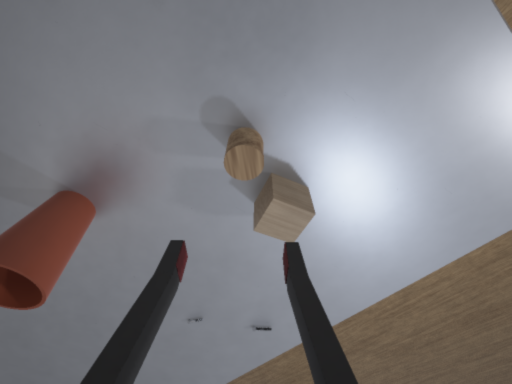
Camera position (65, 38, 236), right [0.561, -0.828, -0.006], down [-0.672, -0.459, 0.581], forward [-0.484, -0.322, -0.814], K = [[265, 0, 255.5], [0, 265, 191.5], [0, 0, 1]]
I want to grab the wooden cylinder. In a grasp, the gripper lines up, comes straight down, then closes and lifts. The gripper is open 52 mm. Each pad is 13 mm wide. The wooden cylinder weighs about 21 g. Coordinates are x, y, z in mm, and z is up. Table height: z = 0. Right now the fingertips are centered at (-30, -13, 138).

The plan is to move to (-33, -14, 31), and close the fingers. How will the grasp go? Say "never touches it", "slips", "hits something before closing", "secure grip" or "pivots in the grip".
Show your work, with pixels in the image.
Open fingertips: (213, 158) and (273, 159)
Their height above the table: 31 mm
Way in: clear.
The fingers overlap it by 7 mm from their tips.
Width at the pads: 34 mm
Once gripped, the pads press on it head-on.
Weight: about 21 g
Center of mass: (244, 153), 1 mm horizontally from the middle of where it's gripped
The pads can hold that.
Answer: secure grip

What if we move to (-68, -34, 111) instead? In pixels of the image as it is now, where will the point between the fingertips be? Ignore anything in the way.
(235, 262)

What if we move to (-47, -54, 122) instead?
(276, 268)

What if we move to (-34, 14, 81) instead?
(204, 174)

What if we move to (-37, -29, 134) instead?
(252, 261)
